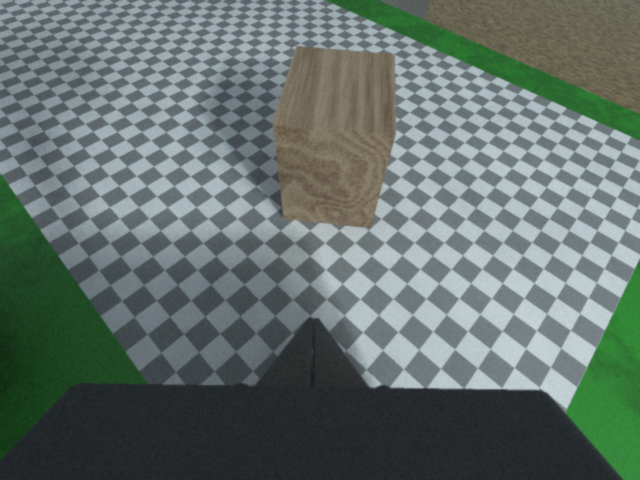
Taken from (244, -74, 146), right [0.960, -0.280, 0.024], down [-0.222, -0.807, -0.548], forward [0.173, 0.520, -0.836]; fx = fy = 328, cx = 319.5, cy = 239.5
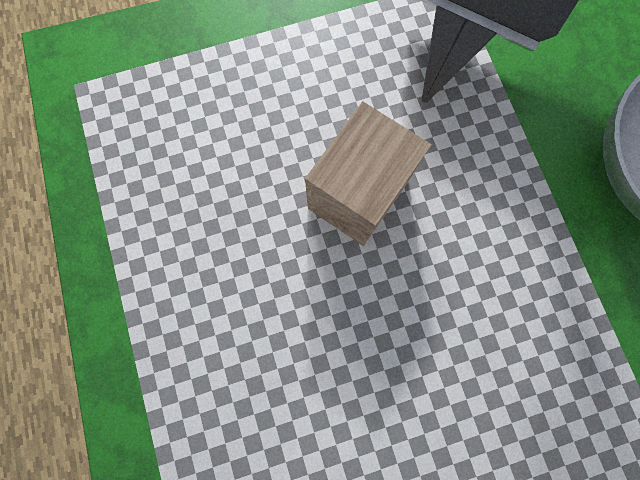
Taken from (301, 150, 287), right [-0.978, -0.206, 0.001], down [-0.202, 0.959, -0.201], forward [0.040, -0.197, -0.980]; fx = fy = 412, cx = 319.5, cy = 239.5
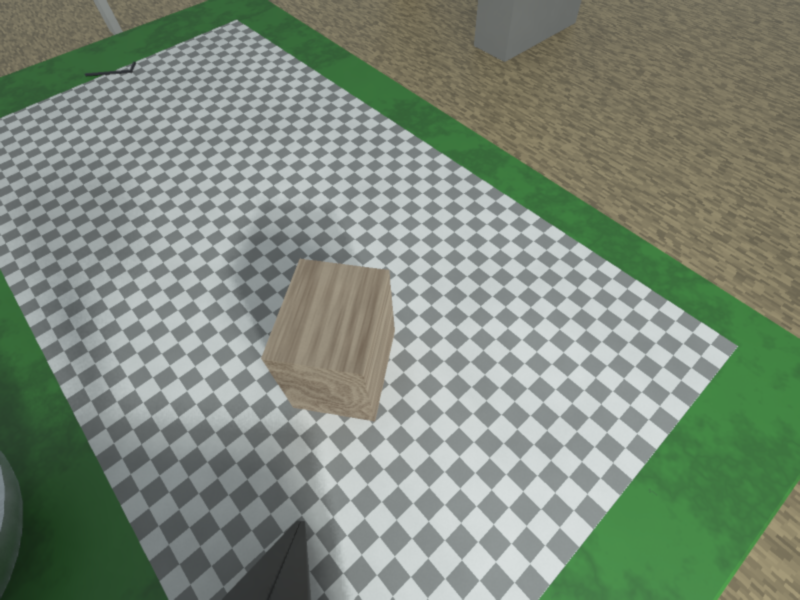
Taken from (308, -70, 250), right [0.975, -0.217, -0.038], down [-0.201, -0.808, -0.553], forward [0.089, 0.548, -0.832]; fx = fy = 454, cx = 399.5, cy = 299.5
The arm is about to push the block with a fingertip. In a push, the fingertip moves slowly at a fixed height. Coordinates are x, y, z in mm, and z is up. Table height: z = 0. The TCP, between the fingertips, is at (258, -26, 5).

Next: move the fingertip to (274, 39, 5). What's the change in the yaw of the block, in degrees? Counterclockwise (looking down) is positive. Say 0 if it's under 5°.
-6

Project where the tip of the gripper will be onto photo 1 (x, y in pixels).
(310, 204)

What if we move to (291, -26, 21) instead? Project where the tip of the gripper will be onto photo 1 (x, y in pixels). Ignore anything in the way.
(390, 288)

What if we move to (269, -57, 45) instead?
(379, 363)
